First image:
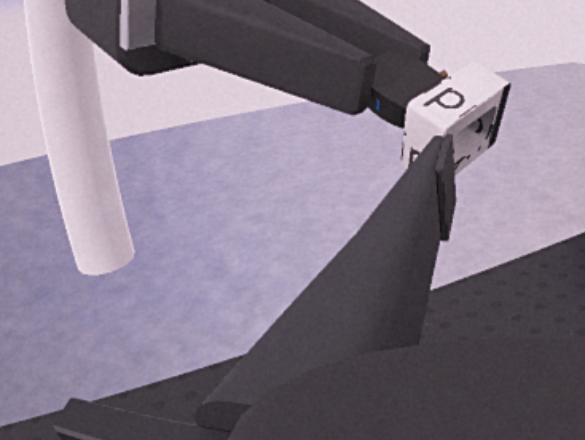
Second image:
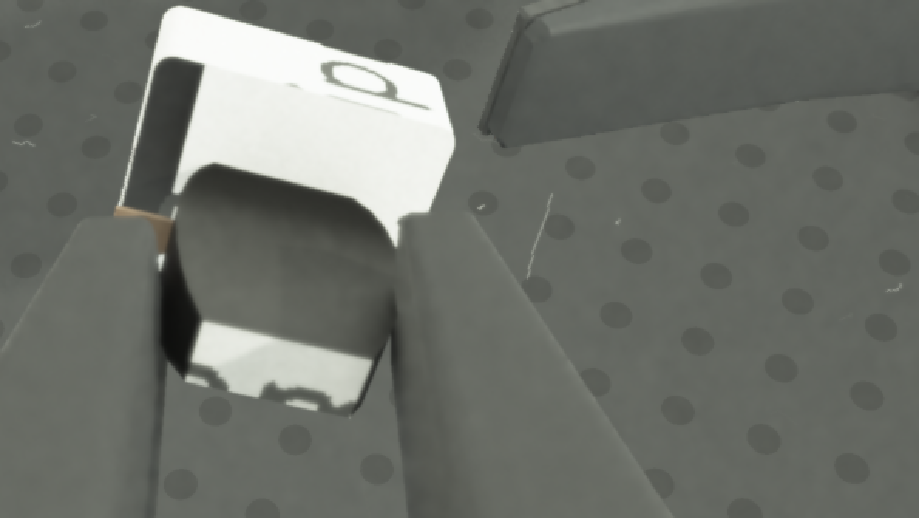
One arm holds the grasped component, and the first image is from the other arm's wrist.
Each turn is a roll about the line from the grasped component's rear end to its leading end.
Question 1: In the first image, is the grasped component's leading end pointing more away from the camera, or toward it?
toward
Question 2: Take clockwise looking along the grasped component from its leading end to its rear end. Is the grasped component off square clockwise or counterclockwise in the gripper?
counterclockwise
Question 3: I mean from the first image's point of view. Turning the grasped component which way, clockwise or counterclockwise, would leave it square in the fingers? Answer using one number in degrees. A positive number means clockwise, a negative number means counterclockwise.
17
